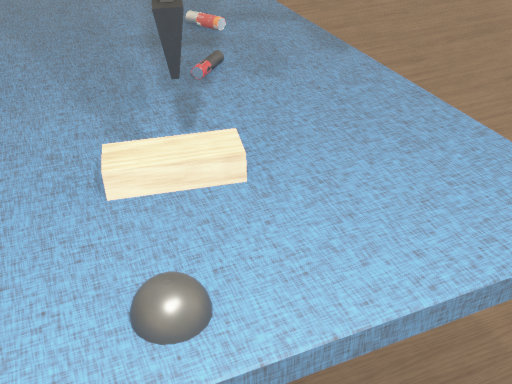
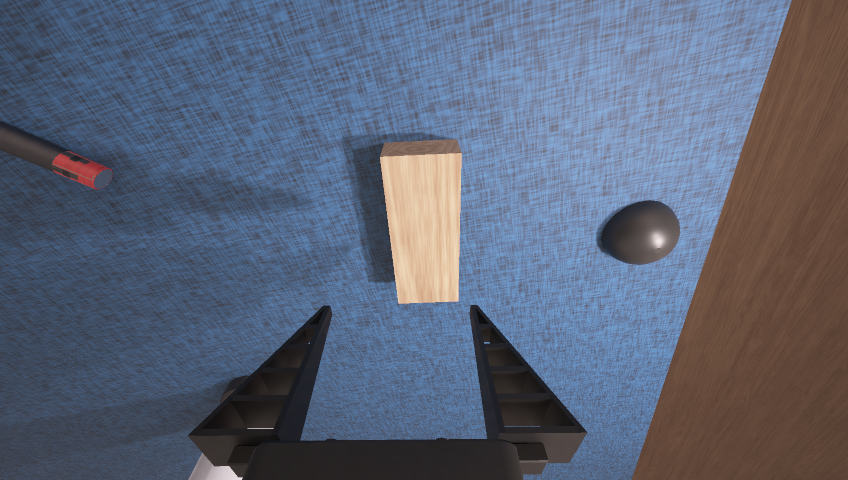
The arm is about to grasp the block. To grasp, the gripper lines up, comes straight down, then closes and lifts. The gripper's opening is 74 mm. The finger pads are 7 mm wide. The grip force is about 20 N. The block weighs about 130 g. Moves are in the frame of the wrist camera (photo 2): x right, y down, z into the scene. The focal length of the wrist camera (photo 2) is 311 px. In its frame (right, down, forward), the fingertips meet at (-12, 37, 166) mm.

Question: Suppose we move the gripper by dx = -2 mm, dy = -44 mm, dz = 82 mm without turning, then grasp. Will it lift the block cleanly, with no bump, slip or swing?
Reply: No.

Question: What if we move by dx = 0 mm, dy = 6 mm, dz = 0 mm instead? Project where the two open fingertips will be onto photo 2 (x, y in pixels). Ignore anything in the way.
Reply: (331, 320) and (469, 320)

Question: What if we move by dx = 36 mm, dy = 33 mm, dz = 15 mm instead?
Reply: (400, 361) and (528, 360)

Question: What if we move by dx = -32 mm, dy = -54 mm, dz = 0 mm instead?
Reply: (270, 208) and (409, 208)

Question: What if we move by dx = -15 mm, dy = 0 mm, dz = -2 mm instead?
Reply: (300, 310) and (441, 310)

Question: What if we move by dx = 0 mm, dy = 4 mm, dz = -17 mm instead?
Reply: (320, 326) and (475, 326)

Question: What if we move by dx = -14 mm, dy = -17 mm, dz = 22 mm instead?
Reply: (318, 273) and (440, 273)

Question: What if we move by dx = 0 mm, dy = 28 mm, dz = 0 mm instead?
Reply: (331, 361) and (469, 361)

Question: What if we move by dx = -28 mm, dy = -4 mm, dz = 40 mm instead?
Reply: (307, 290) and (419, 289)
